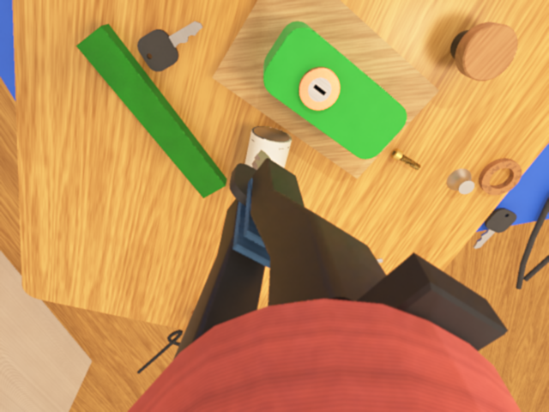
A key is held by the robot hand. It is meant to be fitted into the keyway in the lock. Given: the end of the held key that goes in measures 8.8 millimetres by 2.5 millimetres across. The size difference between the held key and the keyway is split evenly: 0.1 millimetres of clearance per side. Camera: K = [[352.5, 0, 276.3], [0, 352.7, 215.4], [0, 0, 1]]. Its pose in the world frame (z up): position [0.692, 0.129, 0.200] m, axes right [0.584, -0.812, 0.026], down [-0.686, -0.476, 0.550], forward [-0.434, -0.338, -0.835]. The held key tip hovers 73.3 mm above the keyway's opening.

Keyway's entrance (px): (319, 90)
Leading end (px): (261, 152)
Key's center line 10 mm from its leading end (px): (261, 161)
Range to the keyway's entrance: 23.8 cm
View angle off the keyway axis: 16 degrees
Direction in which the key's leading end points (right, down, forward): [-0.03, -0.55, 0.84]
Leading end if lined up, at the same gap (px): (340, 130)
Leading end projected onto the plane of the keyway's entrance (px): (262, 107)
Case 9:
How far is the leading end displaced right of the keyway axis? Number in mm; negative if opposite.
-37.7
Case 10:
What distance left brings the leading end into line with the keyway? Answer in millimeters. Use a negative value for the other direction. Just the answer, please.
-37.7
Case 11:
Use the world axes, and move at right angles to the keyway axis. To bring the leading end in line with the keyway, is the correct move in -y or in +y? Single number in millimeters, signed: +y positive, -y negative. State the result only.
-23.1
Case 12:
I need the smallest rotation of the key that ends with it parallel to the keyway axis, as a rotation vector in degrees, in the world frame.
[0, 0, 0]
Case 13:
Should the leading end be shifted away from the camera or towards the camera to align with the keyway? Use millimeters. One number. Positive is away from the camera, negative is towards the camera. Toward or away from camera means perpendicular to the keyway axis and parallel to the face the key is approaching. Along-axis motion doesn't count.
-1.9
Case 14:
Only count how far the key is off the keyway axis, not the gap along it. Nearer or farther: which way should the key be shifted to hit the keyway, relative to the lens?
Nearer
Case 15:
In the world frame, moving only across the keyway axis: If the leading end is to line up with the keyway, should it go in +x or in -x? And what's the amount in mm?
29.9 mm +x
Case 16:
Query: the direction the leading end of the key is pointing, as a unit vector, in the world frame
[0.00, 0.00, -1.00]
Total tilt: 0 degrees
